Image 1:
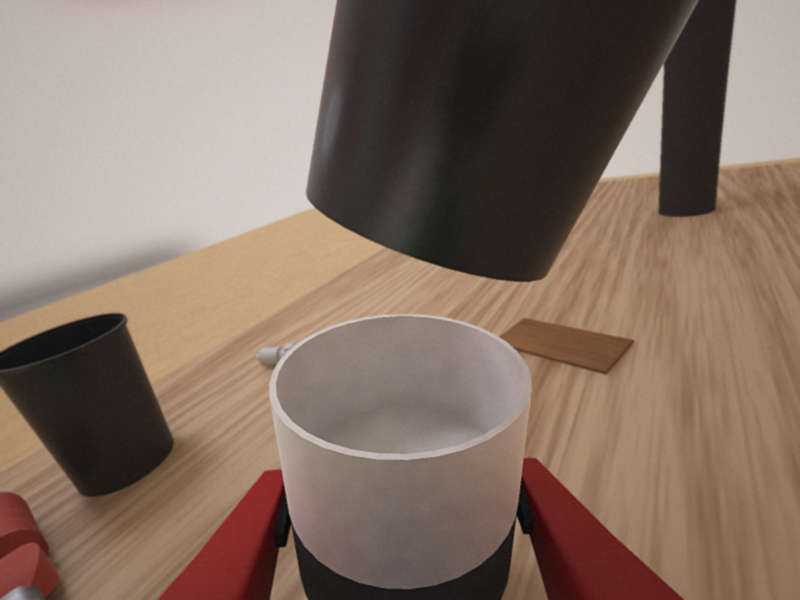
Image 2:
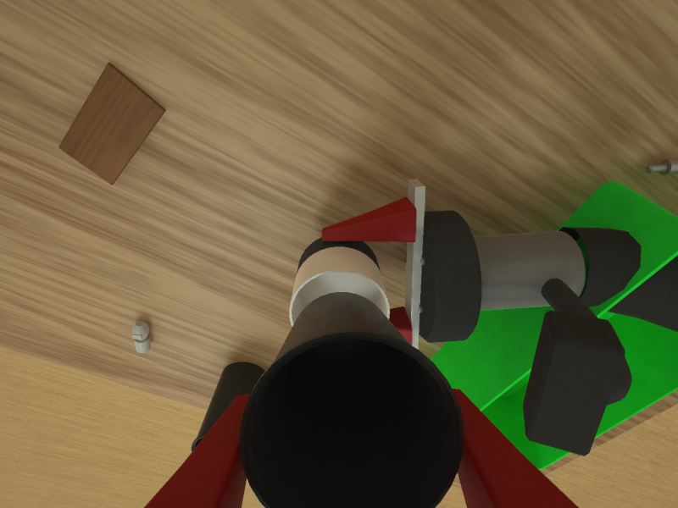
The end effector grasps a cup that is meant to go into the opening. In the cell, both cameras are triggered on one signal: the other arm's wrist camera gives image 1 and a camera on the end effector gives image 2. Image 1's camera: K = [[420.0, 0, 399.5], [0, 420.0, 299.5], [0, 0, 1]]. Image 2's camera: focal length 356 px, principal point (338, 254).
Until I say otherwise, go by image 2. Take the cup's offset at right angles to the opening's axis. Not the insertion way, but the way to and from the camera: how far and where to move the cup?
6 mm farther from the camera
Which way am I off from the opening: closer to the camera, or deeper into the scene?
Closer to the camera.
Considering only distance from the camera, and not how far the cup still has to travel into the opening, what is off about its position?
It is too close to the camera
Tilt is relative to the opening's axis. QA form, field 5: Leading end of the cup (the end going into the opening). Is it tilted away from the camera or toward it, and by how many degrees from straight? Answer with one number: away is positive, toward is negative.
19°
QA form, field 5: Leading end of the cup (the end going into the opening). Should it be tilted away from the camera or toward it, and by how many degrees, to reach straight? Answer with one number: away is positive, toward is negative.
-19°
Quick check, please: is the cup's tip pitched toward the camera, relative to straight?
No
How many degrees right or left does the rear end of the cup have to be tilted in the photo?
2° left.
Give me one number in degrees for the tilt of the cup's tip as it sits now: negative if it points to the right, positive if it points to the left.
+2°
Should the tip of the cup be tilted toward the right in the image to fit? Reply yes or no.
yes
